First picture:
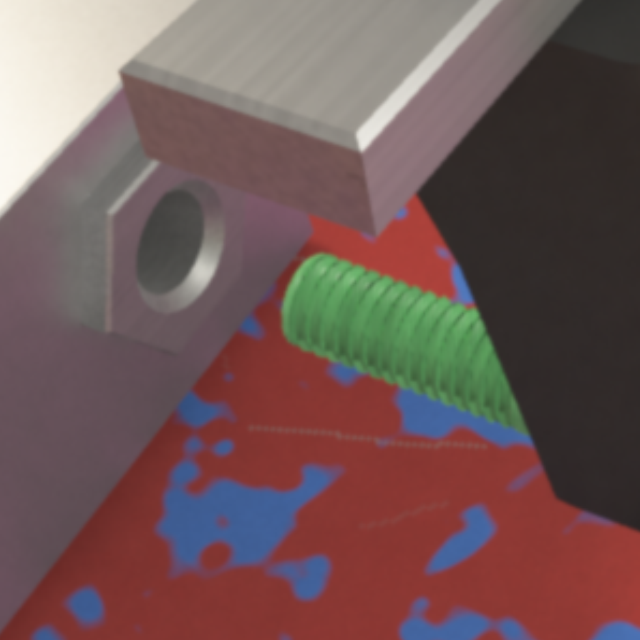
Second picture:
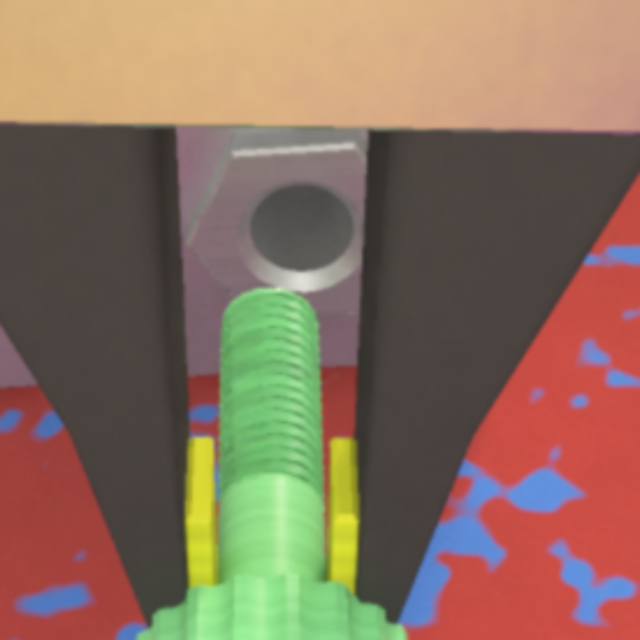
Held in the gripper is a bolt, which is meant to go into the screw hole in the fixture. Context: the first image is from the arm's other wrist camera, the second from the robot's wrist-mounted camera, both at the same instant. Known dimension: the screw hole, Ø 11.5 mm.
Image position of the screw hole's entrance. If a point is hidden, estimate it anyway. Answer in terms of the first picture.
x=182, y=247

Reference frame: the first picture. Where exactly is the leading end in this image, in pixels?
x=308, y=299

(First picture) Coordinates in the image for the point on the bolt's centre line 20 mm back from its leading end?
x=485, y=366

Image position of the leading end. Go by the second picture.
x=269, y=323

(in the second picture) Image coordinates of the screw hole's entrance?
x=302, y=238

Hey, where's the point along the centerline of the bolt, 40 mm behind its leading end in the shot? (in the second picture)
x=272, y=635

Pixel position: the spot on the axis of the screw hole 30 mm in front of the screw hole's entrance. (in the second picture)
x=305, y=427

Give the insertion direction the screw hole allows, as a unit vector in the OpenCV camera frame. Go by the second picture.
[-0.02, -0.79, 0.61]

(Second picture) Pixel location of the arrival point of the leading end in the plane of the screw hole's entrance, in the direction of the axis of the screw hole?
x=269, y=210

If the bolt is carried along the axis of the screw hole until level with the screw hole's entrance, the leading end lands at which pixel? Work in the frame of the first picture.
x=153, y=242

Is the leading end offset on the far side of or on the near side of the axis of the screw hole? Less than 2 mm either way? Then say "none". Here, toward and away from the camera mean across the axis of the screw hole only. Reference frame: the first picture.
Near side

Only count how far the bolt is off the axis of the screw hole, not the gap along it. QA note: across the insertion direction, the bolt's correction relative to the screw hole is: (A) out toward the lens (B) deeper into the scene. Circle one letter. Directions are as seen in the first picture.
B

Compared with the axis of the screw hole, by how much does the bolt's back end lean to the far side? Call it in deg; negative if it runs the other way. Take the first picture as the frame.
2
